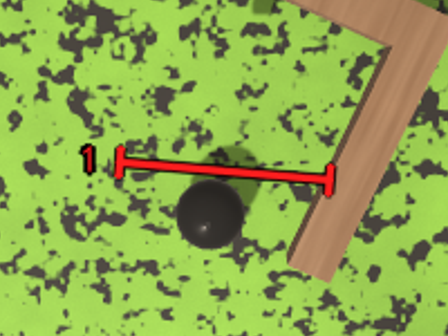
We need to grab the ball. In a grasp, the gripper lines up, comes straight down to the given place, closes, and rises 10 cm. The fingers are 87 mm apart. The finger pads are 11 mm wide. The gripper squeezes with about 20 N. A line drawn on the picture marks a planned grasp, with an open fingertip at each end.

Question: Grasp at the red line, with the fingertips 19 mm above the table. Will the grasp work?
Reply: No.
